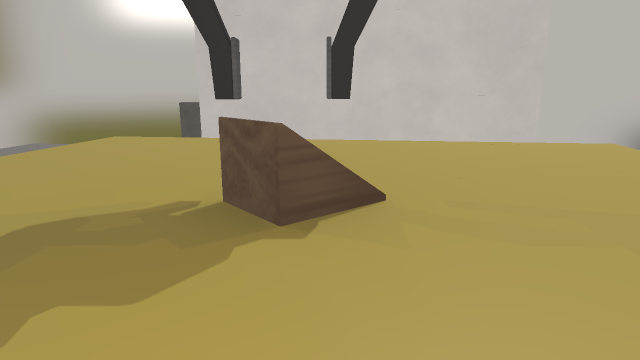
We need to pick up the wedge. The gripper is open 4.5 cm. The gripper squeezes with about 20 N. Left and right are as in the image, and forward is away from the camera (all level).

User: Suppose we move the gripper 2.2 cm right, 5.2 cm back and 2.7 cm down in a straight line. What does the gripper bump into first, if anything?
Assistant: The wedge
